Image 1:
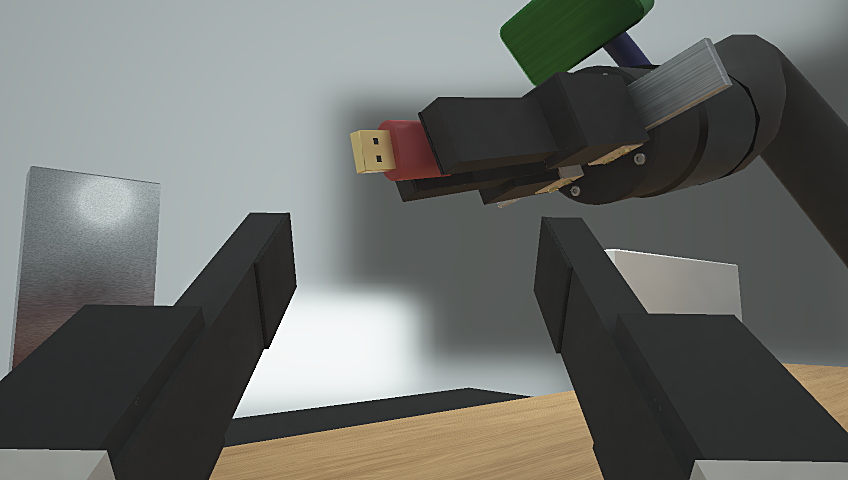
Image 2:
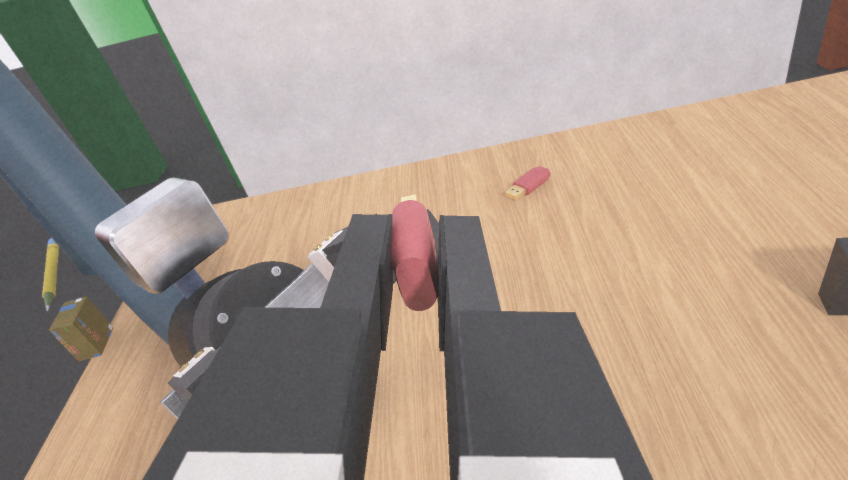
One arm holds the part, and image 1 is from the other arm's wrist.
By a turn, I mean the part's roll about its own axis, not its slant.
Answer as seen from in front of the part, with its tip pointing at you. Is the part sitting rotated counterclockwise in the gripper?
No

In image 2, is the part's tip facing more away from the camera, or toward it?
Away

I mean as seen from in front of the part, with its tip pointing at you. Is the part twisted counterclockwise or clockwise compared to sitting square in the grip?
Clockwise

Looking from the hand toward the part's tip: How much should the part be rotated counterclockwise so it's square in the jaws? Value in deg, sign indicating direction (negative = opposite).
-14
